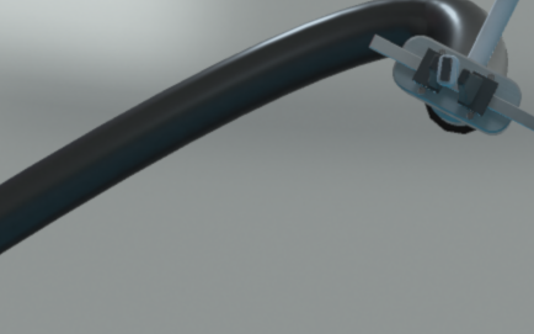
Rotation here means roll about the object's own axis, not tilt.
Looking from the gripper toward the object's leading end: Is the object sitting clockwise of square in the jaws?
yes
